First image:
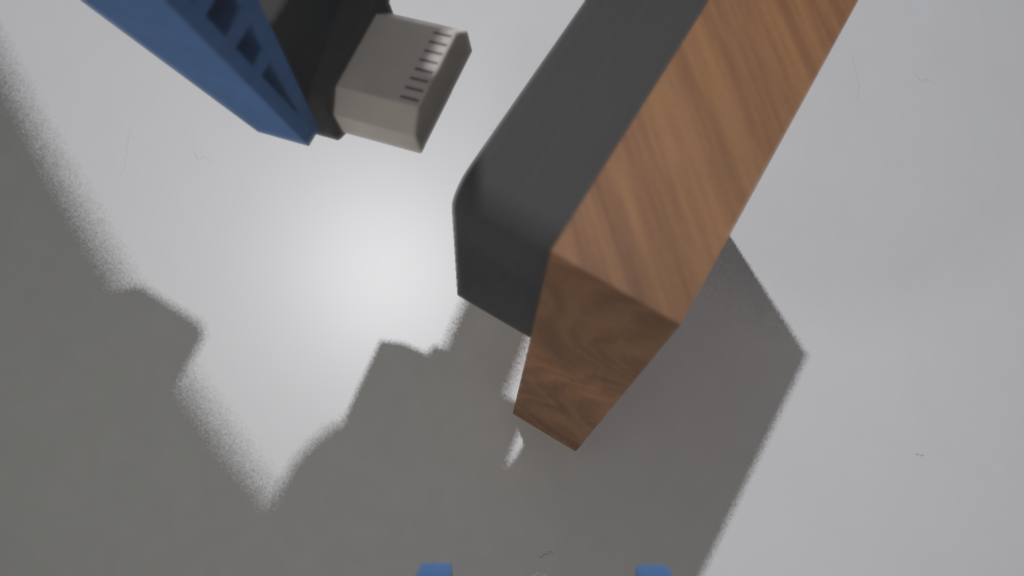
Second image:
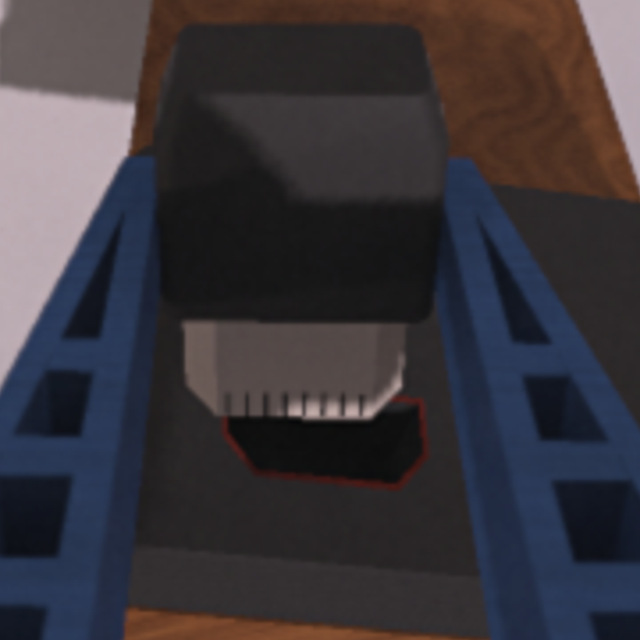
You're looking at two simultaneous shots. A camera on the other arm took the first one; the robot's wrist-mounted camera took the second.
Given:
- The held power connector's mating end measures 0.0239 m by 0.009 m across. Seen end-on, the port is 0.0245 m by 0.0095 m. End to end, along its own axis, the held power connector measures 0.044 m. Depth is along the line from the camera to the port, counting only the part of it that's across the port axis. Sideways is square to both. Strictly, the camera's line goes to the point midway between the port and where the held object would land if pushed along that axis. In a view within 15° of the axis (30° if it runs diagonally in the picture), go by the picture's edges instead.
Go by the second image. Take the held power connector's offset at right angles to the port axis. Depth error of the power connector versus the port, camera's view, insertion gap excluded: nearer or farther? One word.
nearer
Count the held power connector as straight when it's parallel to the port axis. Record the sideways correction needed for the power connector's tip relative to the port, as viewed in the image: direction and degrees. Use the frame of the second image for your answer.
Left, 13°
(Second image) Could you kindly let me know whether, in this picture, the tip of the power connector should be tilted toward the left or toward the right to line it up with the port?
The tip should be tilted toward the left.
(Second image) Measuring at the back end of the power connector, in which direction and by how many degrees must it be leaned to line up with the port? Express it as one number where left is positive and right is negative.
-13°
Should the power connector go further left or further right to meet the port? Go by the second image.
right
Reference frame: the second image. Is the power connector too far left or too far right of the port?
left
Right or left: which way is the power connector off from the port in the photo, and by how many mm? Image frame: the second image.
Left, 6 mm
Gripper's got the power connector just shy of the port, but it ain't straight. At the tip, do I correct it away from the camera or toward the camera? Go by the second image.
Away
